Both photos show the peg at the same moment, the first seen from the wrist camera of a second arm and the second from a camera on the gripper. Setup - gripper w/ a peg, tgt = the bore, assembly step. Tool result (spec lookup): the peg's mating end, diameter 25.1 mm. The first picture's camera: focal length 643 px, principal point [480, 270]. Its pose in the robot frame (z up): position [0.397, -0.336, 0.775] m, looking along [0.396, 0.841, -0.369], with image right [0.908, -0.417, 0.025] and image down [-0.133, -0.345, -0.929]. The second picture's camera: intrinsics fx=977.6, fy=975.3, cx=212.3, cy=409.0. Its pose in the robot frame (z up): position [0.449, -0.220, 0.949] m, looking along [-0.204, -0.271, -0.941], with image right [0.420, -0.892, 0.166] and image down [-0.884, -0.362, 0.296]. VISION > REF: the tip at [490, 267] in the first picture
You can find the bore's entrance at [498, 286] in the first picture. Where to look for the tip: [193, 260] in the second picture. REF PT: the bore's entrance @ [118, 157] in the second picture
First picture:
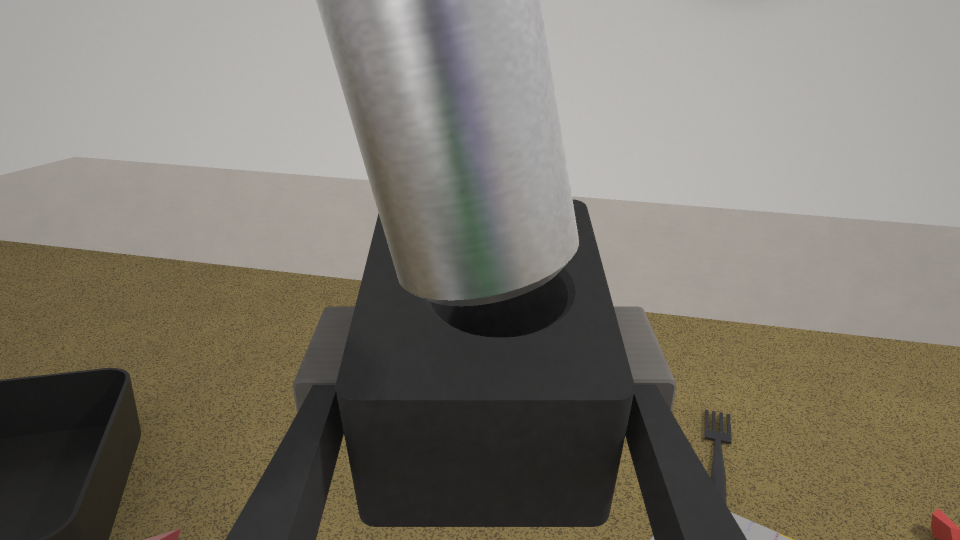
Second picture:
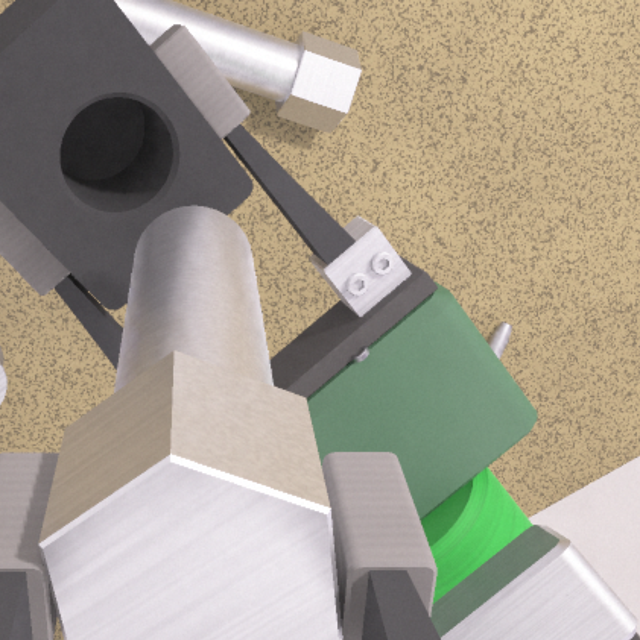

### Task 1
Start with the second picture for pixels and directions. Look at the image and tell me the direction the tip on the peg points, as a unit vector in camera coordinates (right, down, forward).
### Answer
[-0.02, -0.48, 0.88]
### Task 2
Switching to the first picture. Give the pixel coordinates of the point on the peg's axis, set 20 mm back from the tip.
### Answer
[457, 125]
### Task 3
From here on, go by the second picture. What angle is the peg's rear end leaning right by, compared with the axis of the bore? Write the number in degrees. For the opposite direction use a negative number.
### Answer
-16
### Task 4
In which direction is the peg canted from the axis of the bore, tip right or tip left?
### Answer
right
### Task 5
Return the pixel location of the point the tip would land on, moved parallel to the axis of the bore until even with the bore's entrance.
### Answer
[170, 231]
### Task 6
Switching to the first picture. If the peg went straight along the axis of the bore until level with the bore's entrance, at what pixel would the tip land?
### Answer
[489, 368]
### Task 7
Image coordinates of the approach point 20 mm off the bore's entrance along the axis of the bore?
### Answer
[500, 189]
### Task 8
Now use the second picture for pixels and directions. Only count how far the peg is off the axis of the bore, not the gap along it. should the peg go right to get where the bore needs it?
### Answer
no
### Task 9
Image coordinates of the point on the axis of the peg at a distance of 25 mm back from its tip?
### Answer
[193, 304]
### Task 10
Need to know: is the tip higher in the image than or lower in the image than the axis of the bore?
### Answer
lower
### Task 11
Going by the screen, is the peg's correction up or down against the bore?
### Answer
The correction is up on the screen.
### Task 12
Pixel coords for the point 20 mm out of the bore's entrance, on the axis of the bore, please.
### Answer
[140, 183]
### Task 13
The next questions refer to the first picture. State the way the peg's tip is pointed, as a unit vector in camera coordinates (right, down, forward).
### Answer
[0.21, 0.89, 0.41]
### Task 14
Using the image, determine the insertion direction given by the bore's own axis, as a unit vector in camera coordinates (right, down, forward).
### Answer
[0.00, 0.81, 0.58]
